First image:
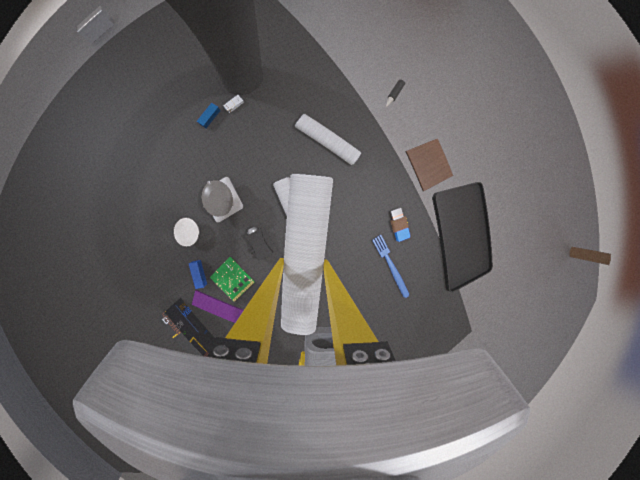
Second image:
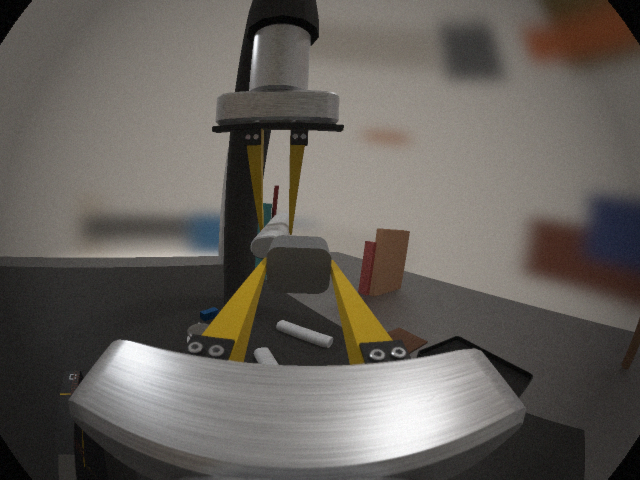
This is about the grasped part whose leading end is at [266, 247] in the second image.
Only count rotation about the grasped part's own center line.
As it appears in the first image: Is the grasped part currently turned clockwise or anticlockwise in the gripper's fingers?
clockwise
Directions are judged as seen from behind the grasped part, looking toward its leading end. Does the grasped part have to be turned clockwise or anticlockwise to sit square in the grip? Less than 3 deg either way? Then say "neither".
anticlockwise
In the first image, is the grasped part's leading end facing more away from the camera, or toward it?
away
